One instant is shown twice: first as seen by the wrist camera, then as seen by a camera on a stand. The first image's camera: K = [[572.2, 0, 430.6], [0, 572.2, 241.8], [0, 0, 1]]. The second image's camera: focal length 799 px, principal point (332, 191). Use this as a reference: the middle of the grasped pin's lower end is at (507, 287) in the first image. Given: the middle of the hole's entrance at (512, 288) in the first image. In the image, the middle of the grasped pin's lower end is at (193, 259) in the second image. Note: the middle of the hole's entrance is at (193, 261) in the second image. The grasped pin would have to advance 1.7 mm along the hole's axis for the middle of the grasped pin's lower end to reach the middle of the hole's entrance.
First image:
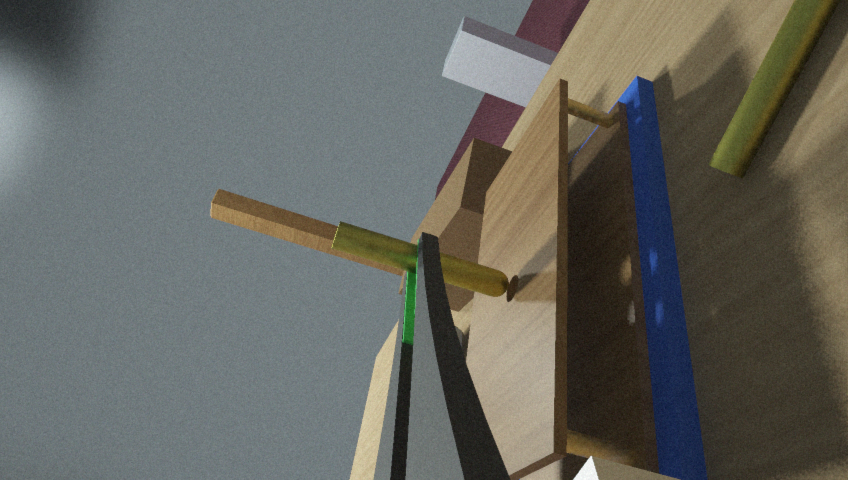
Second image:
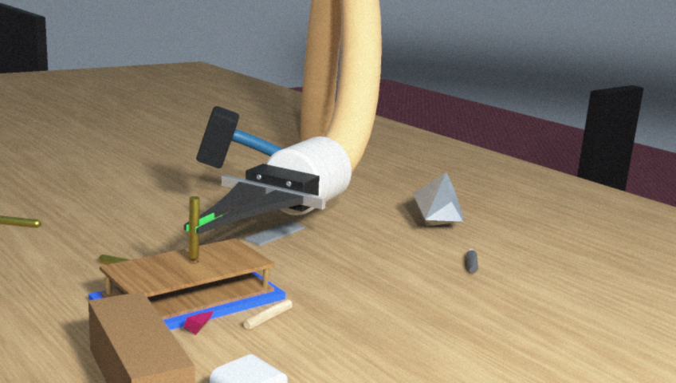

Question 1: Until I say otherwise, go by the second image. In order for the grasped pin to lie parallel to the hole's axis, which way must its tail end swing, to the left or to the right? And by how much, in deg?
0 degrees
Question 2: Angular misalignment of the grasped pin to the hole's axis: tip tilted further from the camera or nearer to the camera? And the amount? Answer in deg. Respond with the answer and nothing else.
0 degrees
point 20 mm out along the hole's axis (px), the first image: (453, 269)
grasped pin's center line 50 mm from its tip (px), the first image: (354, 240)
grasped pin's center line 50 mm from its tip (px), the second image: (194, 204)
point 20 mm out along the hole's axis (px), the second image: (193, 239)
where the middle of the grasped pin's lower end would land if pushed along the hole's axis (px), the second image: (193, 261)
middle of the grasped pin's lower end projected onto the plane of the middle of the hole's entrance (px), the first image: (512, 288)
